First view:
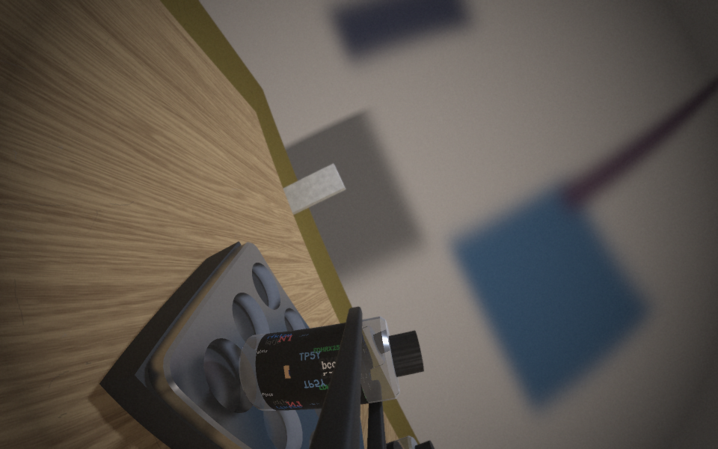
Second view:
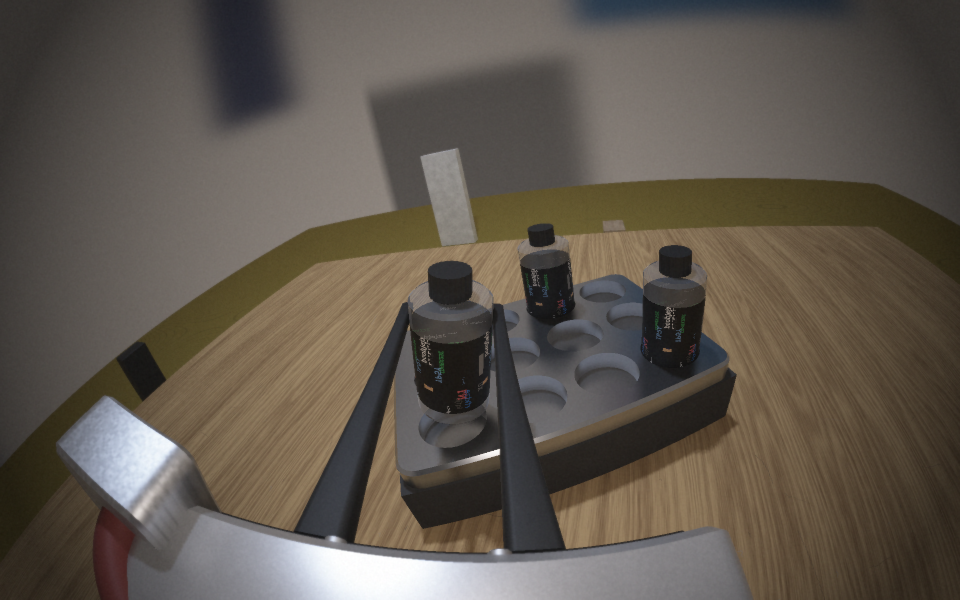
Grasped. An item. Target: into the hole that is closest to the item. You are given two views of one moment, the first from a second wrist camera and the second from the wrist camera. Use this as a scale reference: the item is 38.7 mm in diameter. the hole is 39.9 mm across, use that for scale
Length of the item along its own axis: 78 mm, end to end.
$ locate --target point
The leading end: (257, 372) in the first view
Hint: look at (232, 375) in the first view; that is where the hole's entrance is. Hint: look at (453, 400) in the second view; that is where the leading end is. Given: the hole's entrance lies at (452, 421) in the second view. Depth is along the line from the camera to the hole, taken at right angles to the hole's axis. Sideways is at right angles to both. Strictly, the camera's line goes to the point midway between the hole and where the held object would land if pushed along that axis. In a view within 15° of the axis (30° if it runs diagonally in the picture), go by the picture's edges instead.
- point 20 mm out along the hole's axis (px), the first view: (263, 366)
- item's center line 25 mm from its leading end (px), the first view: (304, 369)
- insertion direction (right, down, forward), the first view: [-0.91, 0.42, 0.04]
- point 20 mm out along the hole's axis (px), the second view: (443, 395)
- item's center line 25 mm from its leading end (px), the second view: (452, 365)
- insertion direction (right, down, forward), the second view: [0.20, 0.88, 0.44]
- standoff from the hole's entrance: 13.0 mm
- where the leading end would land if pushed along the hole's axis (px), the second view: (459, 417)
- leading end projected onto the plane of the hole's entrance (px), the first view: (238, 378)
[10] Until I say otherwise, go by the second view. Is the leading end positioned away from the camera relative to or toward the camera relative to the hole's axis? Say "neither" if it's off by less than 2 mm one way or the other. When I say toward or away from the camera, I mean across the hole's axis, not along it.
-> neither
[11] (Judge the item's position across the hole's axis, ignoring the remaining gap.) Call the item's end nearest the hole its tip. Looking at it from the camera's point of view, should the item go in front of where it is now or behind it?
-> front
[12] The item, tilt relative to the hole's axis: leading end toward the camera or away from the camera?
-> away
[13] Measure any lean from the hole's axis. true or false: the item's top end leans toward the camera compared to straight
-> true
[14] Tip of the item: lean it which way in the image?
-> Right
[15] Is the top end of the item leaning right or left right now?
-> Right
